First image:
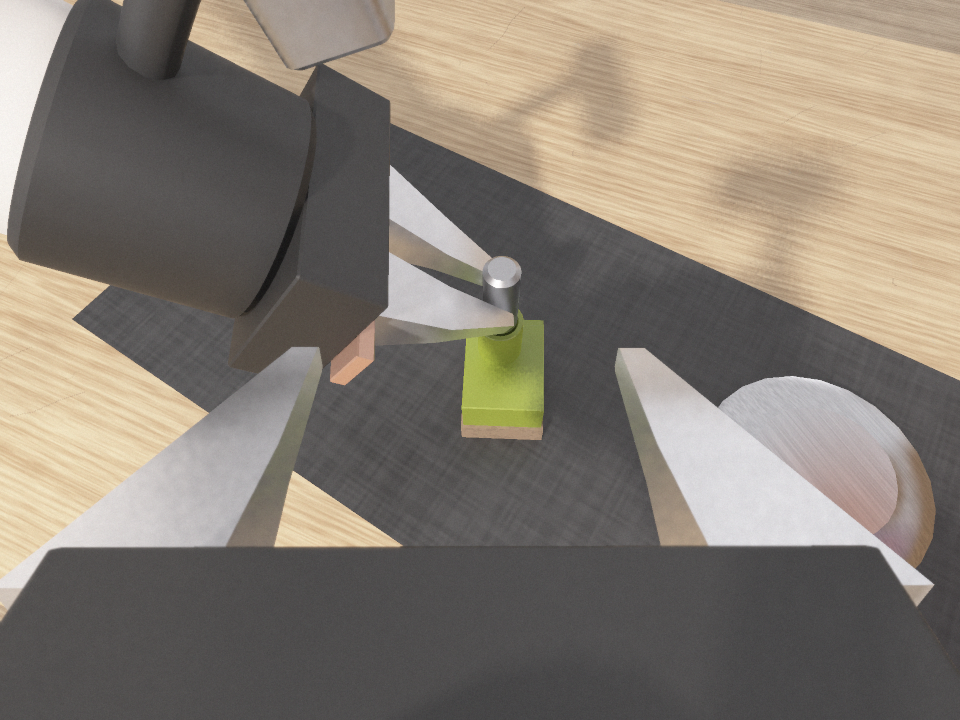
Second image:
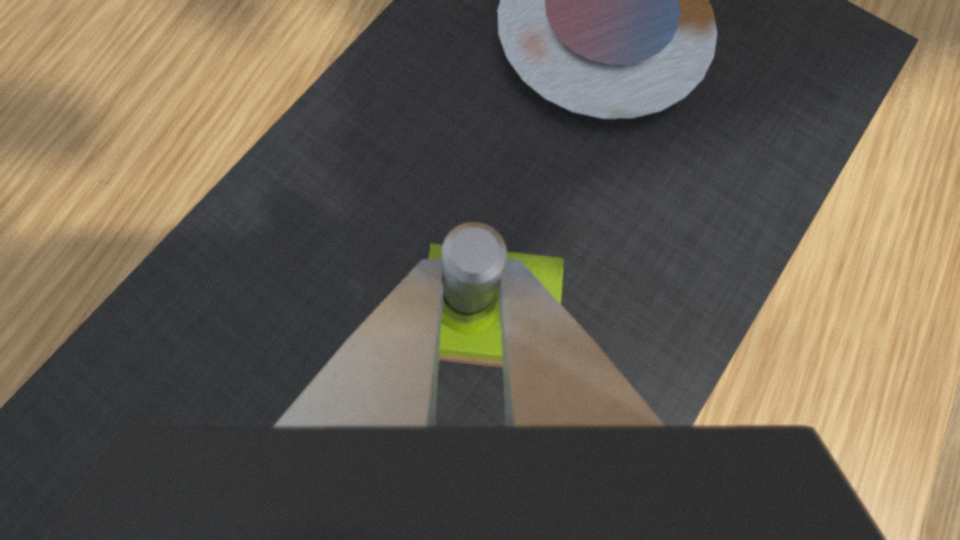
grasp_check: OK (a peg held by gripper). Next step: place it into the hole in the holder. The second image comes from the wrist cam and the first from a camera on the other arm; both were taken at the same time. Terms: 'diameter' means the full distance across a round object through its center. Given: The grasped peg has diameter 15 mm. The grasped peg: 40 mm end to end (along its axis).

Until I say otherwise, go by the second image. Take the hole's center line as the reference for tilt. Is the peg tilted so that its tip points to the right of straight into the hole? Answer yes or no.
no
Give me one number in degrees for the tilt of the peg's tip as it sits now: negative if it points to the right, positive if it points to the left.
+2°
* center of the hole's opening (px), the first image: (500,320)
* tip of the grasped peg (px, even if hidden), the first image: (500,321)
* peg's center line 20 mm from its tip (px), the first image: (500,296)
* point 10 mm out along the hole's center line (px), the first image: (500,308)
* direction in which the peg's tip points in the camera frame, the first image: [0.01, 0.44, 0.90]
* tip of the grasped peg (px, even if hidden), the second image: (468,289)
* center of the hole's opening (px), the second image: (467,289)
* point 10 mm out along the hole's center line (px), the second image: (467,281)
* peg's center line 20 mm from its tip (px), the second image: (471,272)
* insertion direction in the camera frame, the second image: [-0.02, 0.26, 0.96]
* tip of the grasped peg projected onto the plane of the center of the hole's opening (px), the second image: (468,290)
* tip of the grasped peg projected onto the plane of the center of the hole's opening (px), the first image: (500,321)
